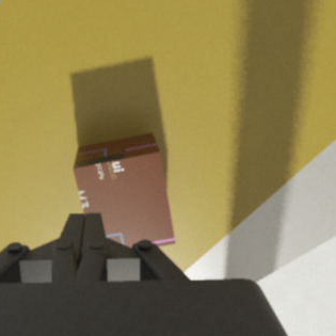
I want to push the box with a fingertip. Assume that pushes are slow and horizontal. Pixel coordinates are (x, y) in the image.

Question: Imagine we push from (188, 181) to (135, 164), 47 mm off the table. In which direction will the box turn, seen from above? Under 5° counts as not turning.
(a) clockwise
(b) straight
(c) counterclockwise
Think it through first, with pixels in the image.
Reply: In the image, it goes mostly left.
The center of mass is at (124, 193). Projected to the push's height, it's at (125, 202).
The push's line passes above the center of mass.
Pushing left, above the center of mass, turns it counterclockwise.
Answer: c
